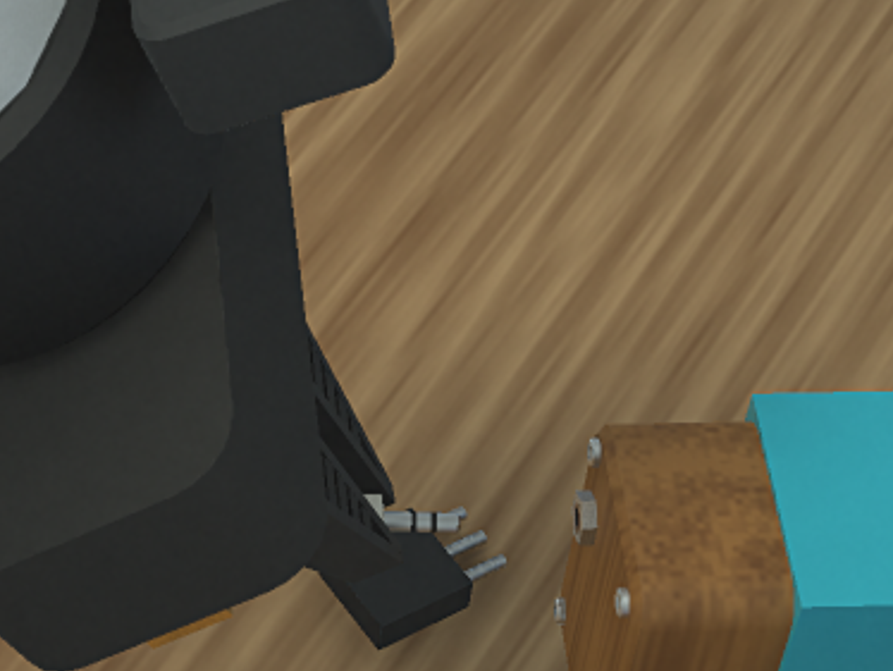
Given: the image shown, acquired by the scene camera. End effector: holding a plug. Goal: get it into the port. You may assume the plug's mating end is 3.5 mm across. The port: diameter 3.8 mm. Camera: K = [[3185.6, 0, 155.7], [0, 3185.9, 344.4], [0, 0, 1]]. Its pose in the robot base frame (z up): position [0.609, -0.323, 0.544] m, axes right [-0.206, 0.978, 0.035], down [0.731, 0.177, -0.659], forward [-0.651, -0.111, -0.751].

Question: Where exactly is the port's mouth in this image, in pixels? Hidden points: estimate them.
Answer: [577, 518]
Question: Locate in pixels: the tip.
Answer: [459, 523]
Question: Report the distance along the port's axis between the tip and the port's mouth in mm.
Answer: 21.1 mm
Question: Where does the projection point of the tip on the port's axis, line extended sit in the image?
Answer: [458, 520]
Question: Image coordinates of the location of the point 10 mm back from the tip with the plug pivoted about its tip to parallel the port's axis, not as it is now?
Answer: [403, 524]
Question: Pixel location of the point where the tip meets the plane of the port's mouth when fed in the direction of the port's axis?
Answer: [578, 520]
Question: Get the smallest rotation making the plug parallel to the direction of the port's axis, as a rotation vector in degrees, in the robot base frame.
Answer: [0, 0, 4]
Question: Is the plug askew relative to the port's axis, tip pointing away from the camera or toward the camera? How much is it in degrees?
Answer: Hard to tell from this view: somewhere between 12.0° toward and 17.0° away. A closer look or another angle would help.
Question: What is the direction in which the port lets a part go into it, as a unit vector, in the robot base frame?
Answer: [-0.26, 0.97, 0.00]
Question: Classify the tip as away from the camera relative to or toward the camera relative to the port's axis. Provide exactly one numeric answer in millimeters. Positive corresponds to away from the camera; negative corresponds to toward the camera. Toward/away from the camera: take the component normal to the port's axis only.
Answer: -1.3
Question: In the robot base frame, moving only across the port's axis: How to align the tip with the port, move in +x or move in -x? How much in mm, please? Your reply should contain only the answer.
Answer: -x, 1.1 mm
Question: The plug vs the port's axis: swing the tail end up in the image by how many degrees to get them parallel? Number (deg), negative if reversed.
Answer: -3.3
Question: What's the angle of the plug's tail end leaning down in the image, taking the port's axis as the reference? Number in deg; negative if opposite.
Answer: -3.3
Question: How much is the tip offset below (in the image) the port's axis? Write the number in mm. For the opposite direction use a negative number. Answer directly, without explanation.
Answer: 0.5
